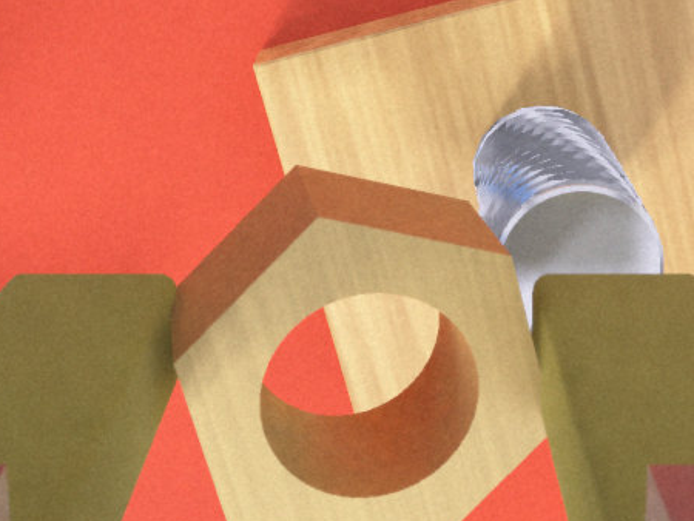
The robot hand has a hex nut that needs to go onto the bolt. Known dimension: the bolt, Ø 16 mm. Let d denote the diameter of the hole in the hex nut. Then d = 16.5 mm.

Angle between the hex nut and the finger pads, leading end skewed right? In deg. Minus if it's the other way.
-11

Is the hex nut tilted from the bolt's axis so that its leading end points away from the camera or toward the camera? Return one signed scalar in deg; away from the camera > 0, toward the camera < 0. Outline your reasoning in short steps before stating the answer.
If it were straight, the hex nut would be seen about 22° from end-on
It's seen about 25° from end-on
Its tail end leans 25 - 22 = 3° away from the camera, so its leading end points toward the camera
So: -3

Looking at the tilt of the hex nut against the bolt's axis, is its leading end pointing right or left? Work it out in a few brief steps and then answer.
Leading end at (343, 325)
10 mm back along its center line: (362, 376)
If it were straight, that would be at (338, 375)
The difference has a component of 24.1 px right
At about 13.04 px/mm, that's 24.1 / 13.04 = 1.8 mm
Its tail end leans asin(1.8 / 10) = 10° that way, so its leading end points left
So: left

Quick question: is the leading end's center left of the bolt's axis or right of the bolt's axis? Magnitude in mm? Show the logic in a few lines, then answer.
Leading end at (343, 325), bolt at (579, 268)
Gap along the axis ≈ 9.0 mm
Pushed straight on, it lands at (346, 286)
Its miss has a component of 233.2 px left
Scale that way ≈ 11.11 px/mm
Offset = 233.2 / 11.11 = 21.0 mm
So: 21.0 mm left

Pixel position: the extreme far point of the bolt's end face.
(588, 342)

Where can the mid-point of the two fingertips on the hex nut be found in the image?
(355, 328)

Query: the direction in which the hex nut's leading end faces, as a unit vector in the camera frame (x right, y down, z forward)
[-0.19, -0.25, 0.95]

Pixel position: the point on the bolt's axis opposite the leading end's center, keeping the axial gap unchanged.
(594, 305)
